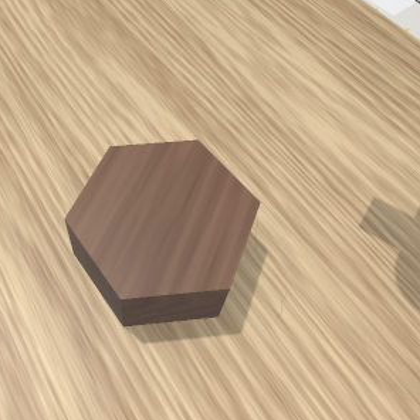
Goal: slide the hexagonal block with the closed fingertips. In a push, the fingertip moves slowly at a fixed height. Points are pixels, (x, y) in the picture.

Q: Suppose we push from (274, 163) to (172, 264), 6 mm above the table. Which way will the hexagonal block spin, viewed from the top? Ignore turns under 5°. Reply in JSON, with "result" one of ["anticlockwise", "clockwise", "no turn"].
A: {"result": "clockwise"}
